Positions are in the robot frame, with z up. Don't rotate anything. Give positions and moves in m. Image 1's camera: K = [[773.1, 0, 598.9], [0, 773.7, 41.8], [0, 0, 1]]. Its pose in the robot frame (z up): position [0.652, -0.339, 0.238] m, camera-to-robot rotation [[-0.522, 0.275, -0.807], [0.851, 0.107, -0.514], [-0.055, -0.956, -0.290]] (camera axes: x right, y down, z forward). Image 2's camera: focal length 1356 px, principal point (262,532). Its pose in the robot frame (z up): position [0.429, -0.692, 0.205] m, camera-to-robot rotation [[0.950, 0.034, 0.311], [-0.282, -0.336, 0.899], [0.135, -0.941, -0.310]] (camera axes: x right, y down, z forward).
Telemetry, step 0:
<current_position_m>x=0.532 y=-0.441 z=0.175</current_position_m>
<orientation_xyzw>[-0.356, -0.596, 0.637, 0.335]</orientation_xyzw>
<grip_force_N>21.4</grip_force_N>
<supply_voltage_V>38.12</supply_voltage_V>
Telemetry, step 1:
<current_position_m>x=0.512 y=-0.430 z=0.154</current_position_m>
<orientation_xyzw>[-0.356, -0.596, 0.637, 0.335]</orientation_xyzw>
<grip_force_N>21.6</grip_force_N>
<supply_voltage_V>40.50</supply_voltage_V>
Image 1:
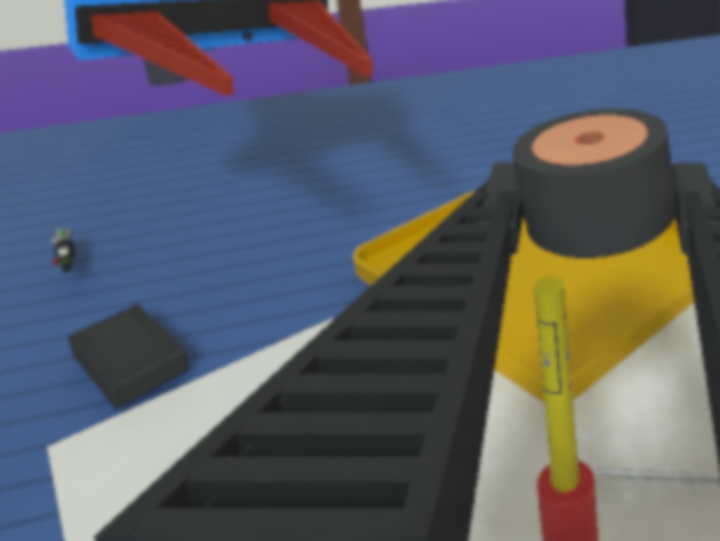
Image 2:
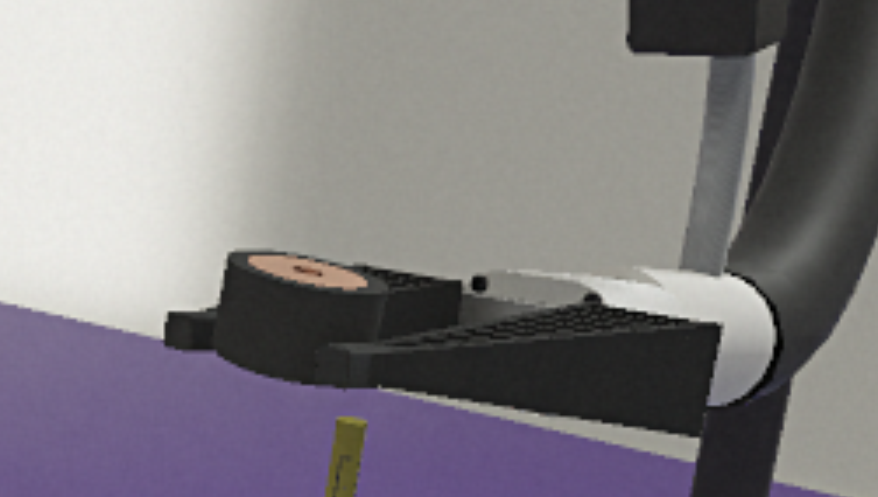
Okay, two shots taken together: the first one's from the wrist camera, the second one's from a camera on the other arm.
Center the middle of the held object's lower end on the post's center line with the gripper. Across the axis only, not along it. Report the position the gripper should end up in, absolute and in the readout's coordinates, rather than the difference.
x=0.526 y=-0.436 z=0.154

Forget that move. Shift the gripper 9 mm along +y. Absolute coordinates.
x=0.512 y=-0.421 z=0.154

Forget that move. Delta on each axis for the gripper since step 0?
x=-0.020 y=0.011 z=-0.021
